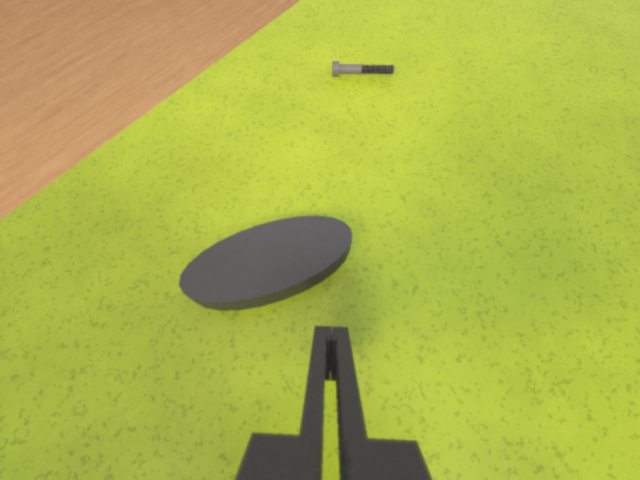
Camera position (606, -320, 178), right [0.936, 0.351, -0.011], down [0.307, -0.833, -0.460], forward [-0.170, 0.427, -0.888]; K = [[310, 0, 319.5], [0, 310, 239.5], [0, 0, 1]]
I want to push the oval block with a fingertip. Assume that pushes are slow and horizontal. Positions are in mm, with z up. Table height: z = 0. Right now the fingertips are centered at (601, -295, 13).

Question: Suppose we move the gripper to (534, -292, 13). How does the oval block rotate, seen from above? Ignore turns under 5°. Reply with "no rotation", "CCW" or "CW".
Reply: CW

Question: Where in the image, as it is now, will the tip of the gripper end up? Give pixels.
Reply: (217, 294)
